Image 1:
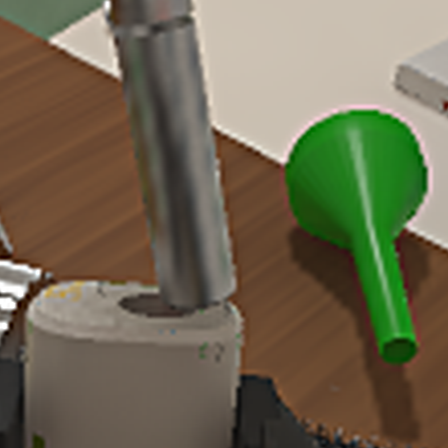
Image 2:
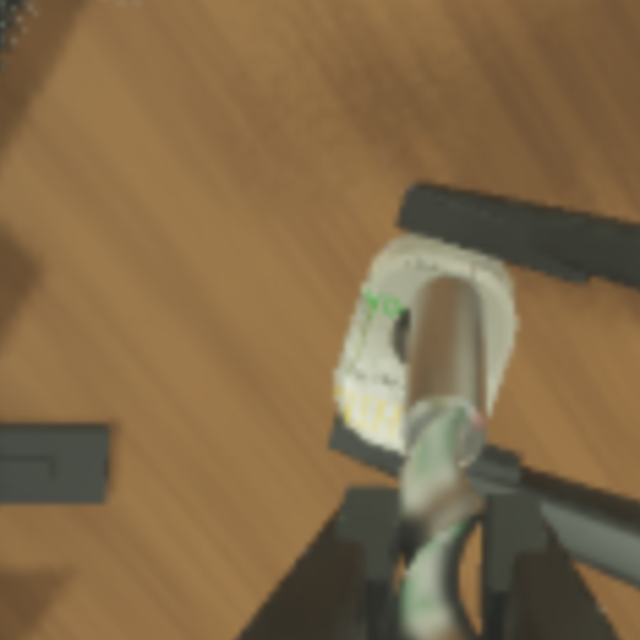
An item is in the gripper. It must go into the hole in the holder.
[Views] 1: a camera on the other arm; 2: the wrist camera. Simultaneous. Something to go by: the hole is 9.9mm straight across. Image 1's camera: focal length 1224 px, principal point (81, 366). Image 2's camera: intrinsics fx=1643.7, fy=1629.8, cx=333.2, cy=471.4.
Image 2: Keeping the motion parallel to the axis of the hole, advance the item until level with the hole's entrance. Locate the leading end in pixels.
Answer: (448, 304)
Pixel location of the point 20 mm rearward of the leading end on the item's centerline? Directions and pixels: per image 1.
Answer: (172, 139)
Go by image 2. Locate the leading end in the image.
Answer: (447, 306)
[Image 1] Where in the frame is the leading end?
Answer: (199, 298)
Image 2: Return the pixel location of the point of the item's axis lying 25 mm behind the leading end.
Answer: (444, 399)
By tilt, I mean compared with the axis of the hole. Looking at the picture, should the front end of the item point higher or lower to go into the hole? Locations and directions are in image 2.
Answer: lower
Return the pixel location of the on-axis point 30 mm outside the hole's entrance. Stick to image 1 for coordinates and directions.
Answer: (176, 56)
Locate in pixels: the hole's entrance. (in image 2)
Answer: (429, 338)
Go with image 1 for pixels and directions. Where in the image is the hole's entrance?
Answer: (158, 305)
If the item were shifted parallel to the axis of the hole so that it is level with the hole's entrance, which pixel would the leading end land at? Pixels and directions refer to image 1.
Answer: (198, 310)
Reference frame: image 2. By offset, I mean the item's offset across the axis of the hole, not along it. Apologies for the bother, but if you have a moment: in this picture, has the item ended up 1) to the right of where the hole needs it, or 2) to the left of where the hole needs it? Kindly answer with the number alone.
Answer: 1
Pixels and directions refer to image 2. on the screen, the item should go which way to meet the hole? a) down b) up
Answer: a
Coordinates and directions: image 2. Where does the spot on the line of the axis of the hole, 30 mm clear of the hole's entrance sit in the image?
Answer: (422, 394)
